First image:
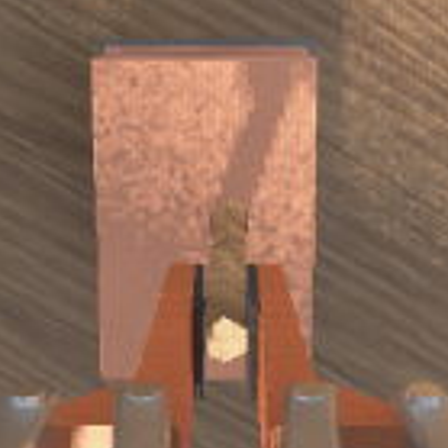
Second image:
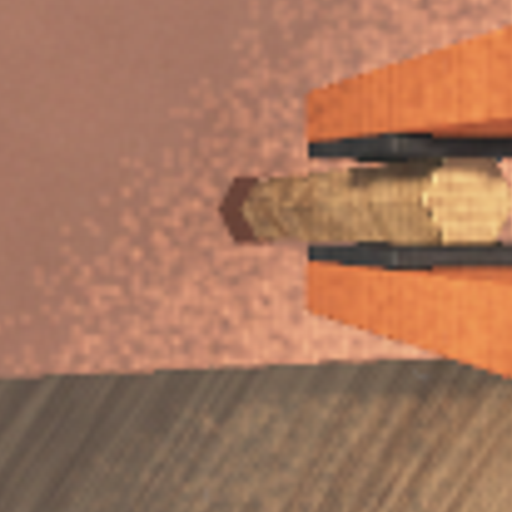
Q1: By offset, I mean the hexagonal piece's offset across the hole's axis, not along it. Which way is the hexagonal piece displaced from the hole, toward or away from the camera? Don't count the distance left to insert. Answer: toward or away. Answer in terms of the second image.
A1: away

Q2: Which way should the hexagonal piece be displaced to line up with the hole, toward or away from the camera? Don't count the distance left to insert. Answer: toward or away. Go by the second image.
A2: toward

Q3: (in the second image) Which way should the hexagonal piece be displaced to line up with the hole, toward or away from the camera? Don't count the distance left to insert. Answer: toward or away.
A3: toward

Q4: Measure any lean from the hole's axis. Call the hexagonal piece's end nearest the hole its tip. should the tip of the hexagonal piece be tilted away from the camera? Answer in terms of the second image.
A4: no

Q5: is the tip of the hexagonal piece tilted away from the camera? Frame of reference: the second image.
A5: yes

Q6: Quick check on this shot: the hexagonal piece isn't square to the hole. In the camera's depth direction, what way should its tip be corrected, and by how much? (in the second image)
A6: Toward the camera, 4°
